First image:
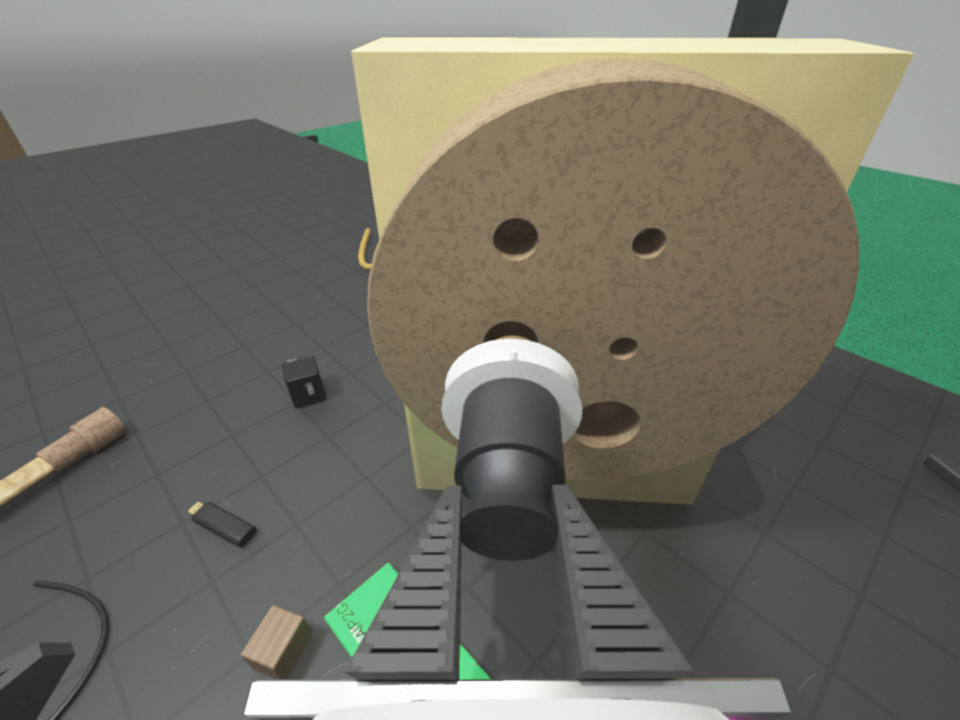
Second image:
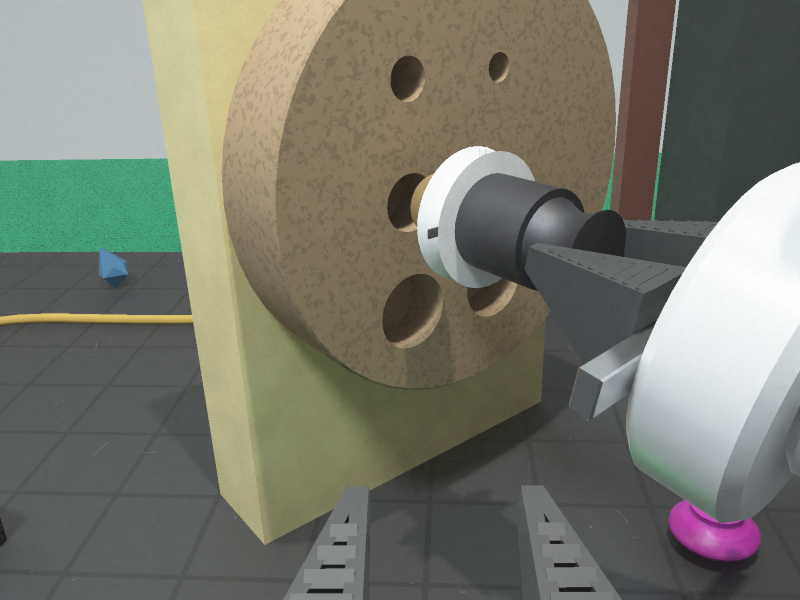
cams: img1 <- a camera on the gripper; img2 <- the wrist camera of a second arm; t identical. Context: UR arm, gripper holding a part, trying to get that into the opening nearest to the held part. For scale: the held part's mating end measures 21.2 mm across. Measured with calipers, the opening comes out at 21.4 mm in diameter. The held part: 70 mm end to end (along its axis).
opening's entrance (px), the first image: x=510, y=344
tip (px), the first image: x=512, y=358
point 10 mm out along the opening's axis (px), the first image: x=510, y=360
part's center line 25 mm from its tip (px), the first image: x=511, y=407
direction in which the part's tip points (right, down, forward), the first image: [0.07, -0.63, 0.77]
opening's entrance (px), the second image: x=411, y=202
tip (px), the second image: x=433, y=203
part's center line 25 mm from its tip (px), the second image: x=484, y=219
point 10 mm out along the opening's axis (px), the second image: x=429, y=208
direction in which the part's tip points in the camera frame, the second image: [-0.62, -0.30, 0.73]
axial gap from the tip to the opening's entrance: 11 mm
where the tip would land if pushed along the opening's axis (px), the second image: x=412, y=196
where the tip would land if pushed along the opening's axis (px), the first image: x=512, y=339
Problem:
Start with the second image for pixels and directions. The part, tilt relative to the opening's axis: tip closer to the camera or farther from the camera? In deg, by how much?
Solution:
0°
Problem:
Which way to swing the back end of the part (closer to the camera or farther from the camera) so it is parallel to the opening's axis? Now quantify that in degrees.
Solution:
0°
